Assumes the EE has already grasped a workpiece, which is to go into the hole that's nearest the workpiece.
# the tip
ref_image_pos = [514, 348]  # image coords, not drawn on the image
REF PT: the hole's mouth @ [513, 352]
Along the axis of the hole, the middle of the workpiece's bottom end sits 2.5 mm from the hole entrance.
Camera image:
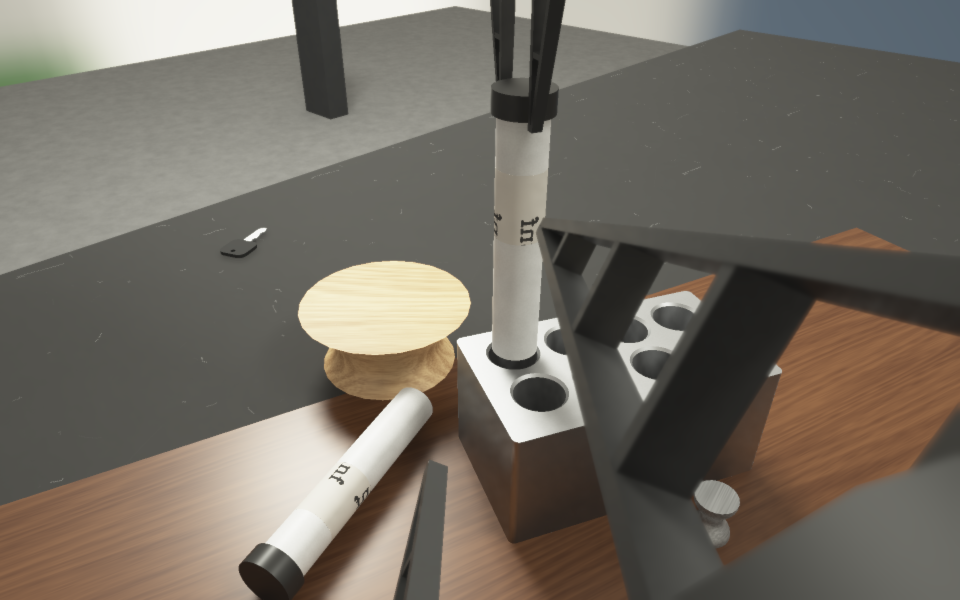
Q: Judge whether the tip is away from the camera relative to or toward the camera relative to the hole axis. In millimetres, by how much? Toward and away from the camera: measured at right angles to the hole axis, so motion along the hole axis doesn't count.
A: 0 mm
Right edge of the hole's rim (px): [537, 353]
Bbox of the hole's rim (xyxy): [488, 338, 537, 367]
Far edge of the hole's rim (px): [513, 338]
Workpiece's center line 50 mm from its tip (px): [517, 261]
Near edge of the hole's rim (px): [512, 367]
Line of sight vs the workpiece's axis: 53 degrees
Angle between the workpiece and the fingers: 0 degrees
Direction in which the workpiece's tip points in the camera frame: [0.00, 0.84, 0.54]
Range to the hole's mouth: 34.0 cm
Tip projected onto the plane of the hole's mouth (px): [514, 352]
